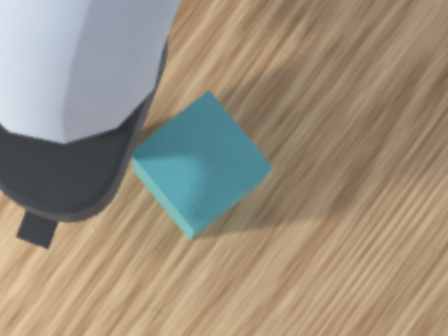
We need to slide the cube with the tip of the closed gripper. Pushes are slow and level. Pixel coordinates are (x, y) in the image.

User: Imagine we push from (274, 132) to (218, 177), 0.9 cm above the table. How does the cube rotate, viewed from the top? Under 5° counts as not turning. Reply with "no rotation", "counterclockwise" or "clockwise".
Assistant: clockwise
